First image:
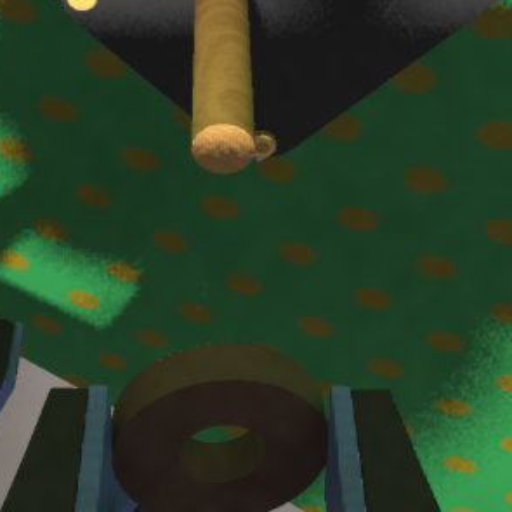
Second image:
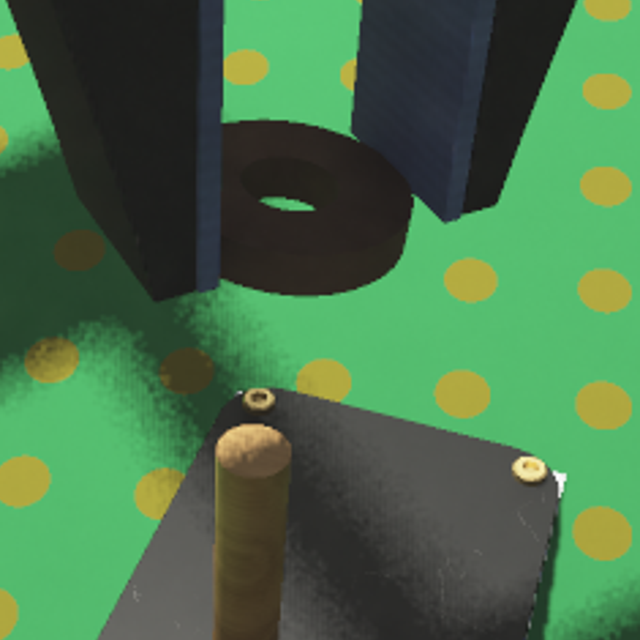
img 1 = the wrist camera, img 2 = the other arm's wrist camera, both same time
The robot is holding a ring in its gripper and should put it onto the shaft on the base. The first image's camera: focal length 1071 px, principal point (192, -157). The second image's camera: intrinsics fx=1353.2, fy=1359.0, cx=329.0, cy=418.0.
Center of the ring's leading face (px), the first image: (217, 414)
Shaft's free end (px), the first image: (223, 149)
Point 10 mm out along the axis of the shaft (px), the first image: (223, 203)
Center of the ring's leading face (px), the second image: (284, 224)
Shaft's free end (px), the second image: (253, 450)
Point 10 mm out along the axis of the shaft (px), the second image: (256, 386)
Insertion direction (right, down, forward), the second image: [-0.07, 0.73, 0.68]
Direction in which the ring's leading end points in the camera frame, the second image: [-0.15, 0.75, 0.65]
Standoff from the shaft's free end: 35.6 mm
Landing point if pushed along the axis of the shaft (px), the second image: (269, 485)
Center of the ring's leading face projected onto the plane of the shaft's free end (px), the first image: (216, 181)
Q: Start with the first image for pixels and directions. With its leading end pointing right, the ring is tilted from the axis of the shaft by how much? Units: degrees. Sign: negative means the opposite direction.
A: -5
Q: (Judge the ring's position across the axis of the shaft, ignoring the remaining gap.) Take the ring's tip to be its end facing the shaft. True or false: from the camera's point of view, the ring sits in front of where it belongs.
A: False
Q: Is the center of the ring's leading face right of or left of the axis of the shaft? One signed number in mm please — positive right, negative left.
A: -1.0
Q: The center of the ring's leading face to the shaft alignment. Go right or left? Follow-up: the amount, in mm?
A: Right, 1.0 mm
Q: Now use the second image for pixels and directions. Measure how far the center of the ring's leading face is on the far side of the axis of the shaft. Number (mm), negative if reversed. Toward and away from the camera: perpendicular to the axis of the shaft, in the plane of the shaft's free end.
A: -5.5
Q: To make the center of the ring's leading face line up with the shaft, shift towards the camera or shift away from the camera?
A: Away
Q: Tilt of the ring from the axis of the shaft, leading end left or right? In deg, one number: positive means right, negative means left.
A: -5
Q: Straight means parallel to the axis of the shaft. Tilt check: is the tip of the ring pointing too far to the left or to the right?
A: left
